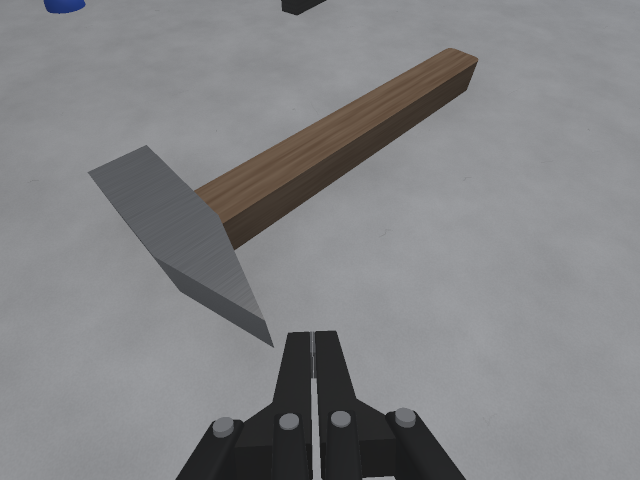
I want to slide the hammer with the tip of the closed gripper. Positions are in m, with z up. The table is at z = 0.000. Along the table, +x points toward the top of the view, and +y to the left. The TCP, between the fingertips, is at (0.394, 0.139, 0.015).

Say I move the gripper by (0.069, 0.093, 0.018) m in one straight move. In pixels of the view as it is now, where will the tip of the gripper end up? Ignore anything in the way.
(113, 180)

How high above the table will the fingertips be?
0.033 m

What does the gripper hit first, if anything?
The hammer
